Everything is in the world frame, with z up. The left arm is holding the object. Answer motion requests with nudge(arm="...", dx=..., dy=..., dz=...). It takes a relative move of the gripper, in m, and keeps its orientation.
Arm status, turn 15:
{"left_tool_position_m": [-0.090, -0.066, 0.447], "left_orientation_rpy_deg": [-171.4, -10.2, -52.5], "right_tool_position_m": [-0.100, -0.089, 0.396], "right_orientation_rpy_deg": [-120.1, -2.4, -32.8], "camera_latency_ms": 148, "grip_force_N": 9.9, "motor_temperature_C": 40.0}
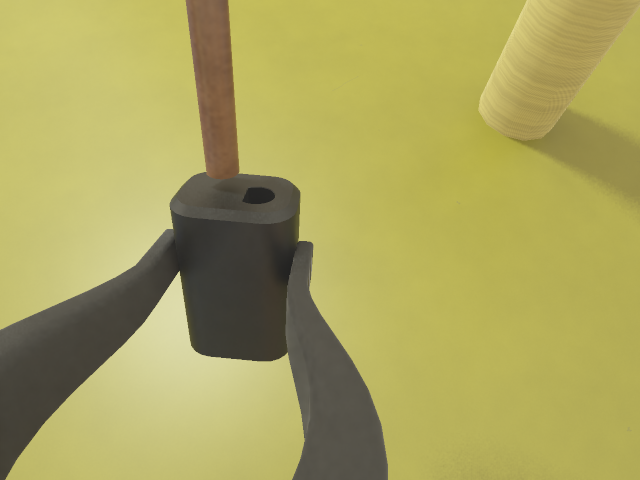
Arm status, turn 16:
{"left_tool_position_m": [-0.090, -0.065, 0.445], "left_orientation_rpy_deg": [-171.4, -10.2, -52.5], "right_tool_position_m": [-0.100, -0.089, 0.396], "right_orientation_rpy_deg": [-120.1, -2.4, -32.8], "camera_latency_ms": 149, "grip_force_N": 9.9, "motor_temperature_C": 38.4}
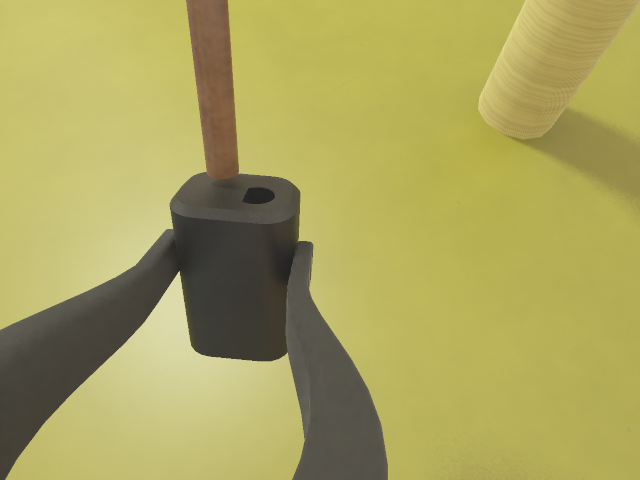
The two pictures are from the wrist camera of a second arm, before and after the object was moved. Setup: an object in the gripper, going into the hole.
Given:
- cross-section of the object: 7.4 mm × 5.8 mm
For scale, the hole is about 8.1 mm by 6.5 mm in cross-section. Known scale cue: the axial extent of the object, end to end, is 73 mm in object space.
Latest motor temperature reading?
38.4 C
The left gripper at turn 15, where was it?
[-0.090, -0.066, 0.447]
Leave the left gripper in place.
nudge(arm="left", dx=0.000, dy=0.000, dz=0.000)
